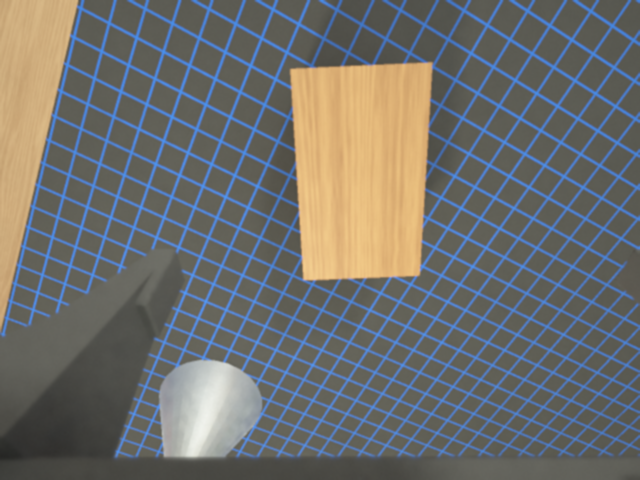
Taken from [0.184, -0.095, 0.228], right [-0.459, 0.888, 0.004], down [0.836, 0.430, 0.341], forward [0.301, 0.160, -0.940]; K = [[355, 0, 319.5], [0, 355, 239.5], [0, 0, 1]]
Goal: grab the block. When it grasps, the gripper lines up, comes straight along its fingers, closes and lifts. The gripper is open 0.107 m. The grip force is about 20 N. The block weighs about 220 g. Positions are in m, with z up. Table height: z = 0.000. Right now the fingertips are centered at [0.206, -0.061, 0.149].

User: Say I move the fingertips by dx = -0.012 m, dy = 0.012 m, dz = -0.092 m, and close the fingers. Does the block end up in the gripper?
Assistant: Yes
